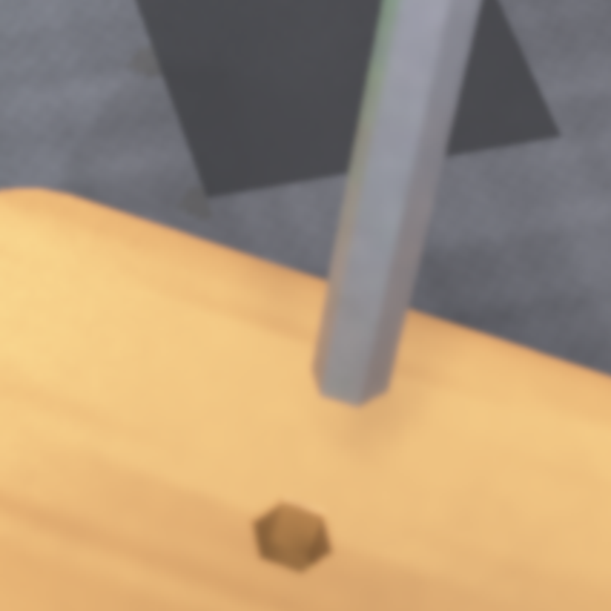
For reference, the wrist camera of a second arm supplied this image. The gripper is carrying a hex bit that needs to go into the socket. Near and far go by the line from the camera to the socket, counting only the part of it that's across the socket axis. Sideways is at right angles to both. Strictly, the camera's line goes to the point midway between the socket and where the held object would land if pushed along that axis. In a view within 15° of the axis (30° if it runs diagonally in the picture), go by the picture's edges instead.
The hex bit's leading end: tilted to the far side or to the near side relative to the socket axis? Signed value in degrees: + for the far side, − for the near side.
-14

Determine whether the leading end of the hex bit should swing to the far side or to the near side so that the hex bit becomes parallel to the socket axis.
Far side

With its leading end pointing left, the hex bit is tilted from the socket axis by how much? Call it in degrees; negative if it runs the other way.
-6

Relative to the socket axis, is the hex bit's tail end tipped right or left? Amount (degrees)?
Left, 6°

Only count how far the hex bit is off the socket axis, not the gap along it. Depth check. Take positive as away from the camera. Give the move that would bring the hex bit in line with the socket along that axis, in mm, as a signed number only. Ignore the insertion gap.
-1.2

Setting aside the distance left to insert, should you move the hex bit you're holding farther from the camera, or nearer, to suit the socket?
Nearer

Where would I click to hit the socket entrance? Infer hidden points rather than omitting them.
(292, 534)

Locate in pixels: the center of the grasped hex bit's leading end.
(348, 384)

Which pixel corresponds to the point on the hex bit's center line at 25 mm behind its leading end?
(421, 48)

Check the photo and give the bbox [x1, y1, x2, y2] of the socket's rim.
[254, 500, 331, 568]

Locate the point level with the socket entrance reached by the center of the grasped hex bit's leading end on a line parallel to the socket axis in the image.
(298, 522)

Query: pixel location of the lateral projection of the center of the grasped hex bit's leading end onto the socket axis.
(342, 397)

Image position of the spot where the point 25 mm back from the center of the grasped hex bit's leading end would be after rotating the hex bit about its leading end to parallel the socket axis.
(442, 128)
